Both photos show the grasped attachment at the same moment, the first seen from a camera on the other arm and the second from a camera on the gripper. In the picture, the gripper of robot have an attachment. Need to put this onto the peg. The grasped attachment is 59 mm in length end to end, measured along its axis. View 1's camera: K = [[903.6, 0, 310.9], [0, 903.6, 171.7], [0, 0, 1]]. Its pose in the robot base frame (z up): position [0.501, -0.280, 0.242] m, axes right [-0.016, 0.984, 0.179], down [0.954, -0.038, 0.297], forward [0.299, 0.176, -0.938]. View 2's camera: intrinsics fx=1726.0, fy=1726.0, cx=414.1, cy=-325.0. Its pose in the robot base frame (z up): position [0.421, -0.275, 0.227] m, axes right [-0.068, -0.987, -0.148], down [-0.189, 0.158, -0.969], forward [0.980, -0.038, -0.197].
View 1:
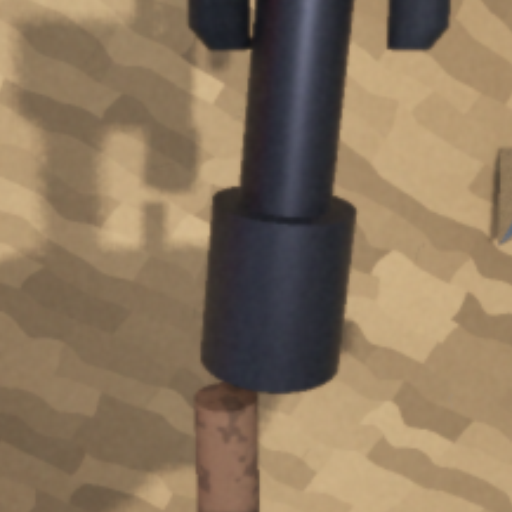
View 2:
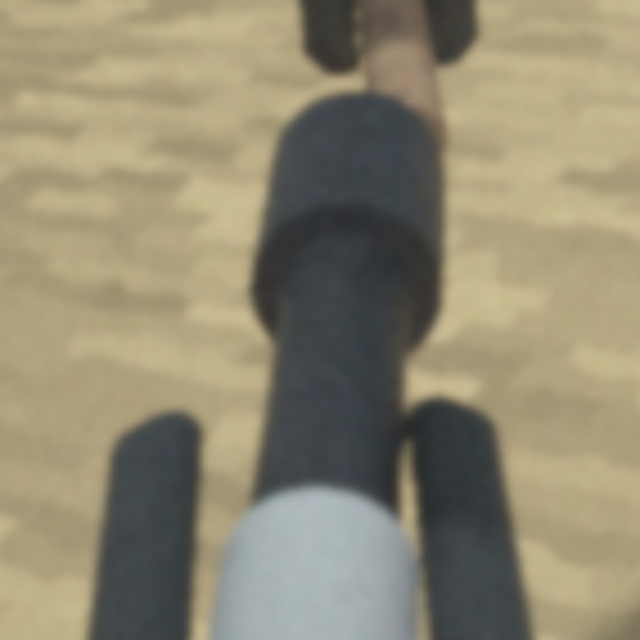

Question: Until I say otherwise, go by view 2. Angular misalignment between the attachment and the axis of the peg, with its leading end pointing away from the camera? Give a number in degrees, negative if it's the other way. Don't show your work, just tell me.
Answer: 0.8

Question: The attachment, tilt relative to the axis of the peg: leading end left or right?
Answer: Right

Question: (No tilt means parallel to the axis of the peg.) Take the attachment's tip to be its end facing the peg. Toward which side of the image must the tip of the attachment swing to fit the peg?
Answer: Left

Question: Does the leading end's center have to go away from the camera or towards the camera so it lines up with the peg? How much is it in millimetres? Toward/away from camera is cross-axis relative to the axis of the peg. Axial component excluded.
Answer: Away, 1 mm

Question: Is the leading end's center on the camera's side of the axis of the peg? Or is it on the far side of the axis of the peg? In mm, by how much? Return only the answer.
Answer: Camera's side, 1 mm
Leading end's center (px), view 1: (269, 362)
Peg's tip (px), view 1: (226, 396)
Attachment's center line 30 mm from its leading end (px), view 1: (299, 50)
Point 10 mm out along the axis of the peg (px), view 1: (224, 299)
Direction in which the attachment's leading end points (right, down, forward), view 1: [-0.10, 0.97, 0.23]
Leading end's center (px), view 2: (358, 166)
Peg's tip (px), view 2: (409, 141)
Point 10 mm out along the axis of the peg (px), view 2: (420, 212)
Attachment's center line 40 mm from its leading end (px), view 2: (321, 555)
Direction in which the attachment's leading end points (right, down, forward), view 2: [0.02, -0.26, 0.97]
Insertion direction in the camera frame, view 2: [-0.08, -0.26, 0.96]
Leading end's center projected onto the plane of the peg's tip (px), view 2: (356, 141)
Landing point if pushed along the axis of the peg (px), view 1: (269, 396)
